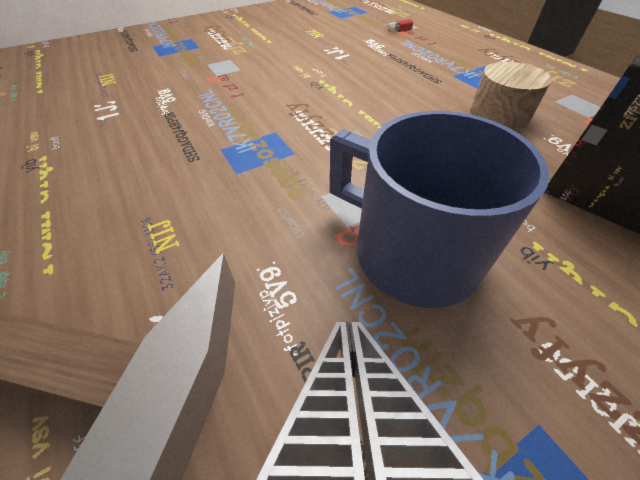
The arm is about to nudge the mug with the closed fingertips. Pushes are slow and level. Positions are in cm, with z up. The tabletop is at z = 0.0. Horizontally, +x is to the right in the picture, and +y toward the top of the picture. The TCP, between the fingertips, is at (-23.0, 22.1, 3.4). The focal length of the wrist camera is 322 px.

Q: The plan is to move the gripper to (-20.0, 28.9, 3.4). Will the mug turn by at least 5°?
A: Yes

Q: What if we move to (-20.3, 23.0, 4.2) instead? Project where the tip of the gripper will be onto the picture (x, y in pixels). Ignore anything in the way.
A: (410, 304)

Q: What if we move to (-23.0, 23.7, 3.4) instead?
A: (346, 300)

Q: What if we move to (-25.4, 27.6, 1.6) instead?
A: (299, 256)

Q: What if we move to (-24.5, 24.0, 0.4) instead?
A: (315, 322)

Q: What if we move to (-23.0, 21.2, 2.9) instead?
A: (348, 359)

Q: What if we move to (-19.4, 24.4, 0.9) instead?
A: (408, 312)

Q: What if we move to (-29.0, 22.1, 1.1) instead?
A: (222, 354)
